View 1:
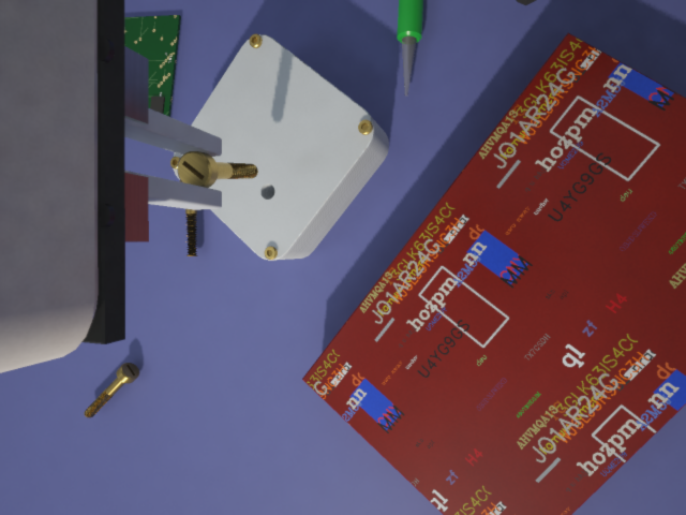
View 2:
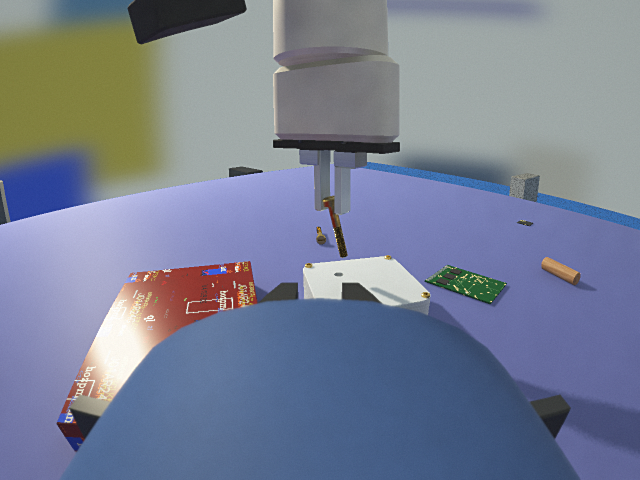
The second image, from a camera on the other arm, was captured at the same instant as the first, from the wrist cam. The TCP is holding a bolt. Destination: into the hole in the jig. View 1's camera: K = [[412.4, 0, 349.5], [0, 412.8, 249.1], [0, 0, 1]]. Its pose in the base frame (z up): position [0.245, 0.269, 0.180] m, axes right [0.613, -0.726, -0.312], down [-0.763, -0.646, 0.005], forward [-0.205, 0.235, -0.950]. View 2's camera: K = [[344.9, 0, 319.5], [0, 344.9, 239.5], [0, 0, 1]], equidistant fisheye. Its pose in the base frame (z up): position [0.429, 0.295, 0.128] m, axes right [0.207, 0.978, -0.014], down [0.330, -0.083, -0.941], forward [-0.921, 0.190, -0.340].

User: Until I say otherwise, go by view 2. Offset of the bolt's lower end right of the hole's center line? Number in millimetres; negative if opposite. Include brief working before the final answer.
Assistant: Tip at x=343, y=256, hole at x=338, y=274
Gap along the axis ≈ 17.1 mm
Pushed straight in, it lands at x=343, y=277
Its miss has a component of 4.9 px right
Scale that way ≈ 1.36 px/mm
Offset = 4.9 / 1.36 = 3.6 mm
Final answer: 3.6
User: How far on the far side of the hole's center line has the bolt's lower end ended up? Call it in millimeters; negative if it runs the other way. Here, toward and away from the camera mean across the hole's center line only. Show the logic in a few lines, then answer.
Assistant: View 2: tip at x=343, y=256, hole at x=338, y=274
View 1: tip at x=251, y=171, hole at x=267, y=191
Let g be the gap along the axis, d the offset away from view 2's camera, and s the offset to the right in view 2
s ≈ 3.6 mm
In view 2 it looks 13.1 mm out along the axis: 0.9 g + 0.43 d = 13.1
In view 1 it looks -6.4 mm across the axis (down is positive): 0.76 d - 0.65 s = -6.4
Solving: g = 17.1 mm, d = -5.3 mm
Final answer: -5.3
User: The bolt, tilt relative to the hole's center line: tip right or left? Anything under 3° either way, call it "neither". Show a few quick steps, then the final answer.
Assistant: Tip at x=343, y=256
30 mm back along its center line: x=334, y=216
If it were straight, that would be at x=344, y=215
The difference has a component of 9.7 px left
At about 1.47 px/mm, that's 9.7 / 1.47 = 6.6 mm
Its rear end leans asin(6.6 / 30) = 13° that way, so its tip points right
Final answer: right
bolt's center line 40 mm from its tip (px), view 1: x=199, y=170
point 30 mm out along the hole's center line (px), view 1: x=227, y=181
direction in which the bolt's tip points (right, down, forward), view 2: [0.24, 0.91, 0.33]
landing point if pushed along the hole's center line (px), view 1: x=272, y=177
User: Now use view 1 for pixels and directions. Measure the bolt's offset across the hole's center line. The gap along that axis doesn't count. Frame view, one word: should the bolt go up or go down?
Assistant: down
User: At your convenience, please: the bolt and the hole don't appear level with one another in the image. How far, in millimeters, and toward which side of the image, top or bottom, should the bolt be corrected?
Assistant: Toward the bottom, 6.4 mm
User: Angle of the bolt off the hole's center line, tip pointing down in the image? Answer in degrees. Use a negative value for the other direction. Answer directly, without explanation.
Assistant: -7
